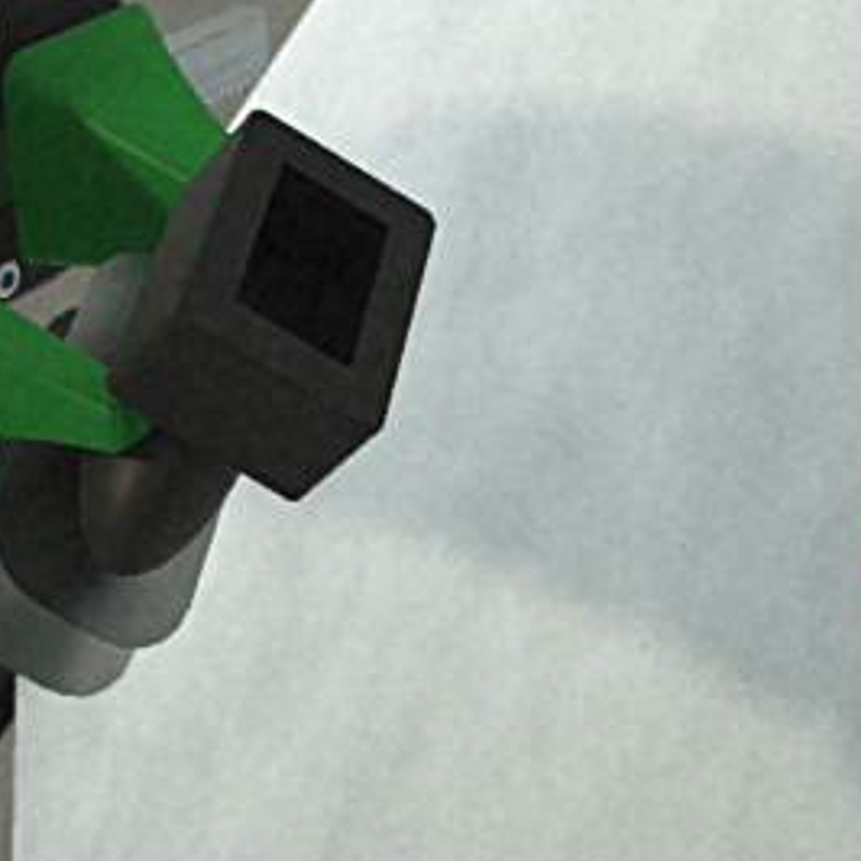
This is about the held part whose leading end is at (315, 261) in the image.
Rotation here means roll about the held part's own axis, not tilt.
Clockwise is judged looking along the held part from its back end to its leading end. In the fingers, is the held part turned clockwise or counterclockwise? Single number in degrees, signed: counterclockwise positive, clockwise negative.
-31
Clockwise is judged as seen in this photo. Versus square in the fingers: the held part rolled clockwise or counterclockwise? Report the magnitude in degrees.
31° counterclockwise
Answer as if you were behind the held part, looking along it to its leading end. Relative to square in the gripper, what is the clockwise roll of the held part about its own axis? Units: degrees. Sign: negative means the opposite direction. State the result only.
31
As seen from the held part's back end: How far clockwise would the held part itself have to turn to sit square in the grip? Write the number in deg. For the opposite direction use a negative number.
-31
